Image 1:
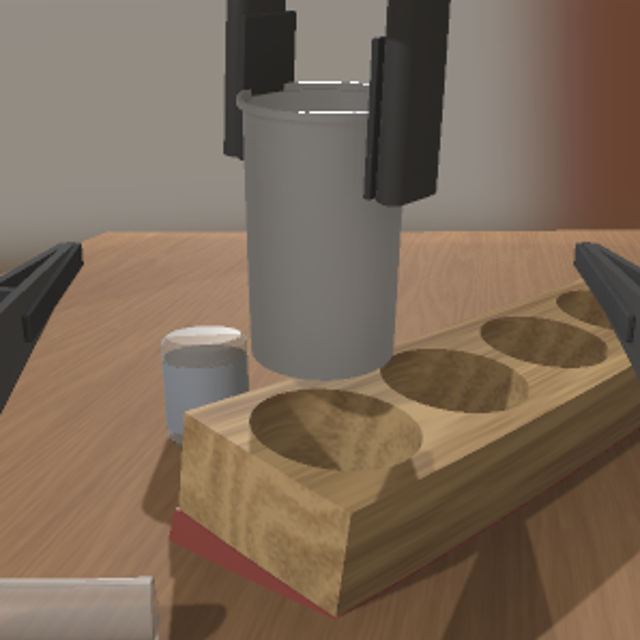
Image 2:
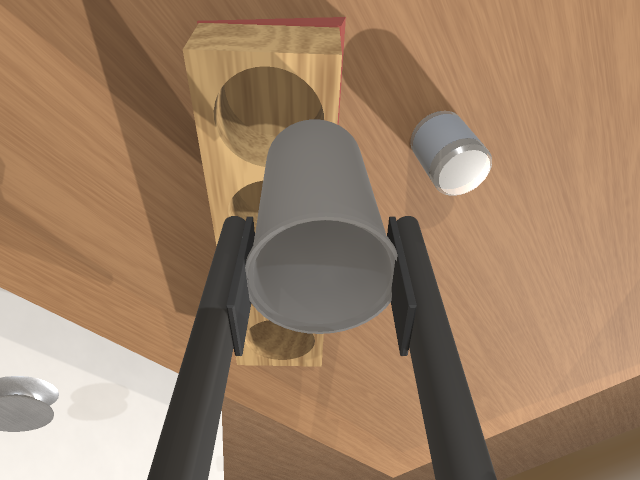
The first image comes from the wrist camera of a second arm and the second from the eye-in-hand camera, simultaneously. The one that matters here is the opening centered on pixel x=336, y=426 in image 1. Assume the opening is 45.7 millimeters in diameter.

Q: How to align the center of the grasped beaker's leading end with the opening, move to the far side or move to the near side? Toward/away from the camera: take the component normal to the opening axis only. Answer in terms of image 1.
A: near side
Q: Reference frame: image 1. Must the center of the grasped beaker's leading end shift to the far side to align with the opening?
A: no
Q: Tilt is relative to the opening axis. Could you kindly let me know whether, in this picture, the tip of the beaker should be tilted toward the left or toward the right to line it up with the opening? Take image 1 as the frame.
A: The tip should be tilted toward the left.
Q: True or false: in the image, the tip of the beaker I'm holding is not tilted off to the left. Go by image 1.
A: True
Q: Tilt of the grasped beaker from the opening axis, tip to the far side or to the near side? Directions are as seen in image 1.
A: far side
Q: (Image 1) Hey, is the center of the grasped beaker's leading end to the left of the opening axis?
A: yes
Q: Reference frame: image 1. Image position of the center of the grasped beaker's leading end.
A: (322, 348)
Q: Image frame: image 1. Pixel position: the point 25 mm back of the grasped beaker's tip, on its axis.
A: (323, 264)
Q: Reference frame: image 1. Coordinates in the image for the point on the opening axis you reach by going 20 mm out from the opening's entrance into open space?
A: (345, 358)
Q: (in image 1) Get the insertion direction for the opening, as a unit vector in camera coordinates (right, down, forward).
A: [-0.11, 0.97, 0.23]
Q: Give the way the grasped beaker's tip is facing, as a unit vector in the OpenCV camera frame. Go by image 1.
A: [-0.01, 0.96, 0.28]
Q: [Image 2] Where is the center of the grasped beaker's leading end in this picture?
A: (314, 164)
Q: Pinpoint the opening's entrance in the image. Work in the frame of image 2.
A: (269, 121)
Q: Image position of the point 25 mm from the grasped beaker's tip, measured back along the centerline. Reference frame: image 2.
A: (316, 197)
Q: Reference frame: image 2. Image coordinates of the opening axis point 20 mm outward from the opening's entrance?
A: (265, 146)
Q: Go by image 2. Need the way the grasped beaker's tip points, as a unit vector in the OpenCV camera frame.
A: [-0.05, -0.61, 0.79]
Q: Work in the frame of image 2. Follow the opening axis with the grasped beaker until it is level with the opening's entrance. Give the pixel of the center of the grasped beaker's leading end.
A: (314, 148)
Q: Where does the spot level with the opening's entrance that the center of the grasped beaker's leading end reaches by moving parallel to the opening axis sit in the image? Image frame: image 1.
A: (317, 388)
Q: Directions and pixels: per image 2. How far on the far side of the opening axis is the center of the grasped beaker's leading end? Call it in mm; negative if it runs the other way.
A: 10.7
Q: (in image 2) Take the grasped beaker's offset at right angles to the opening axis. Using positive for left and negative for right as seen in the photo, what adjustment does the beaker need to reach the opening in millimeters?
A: +20.1 mm
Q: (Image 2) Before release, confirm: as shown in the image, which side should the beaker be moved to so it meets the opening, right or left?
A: Left
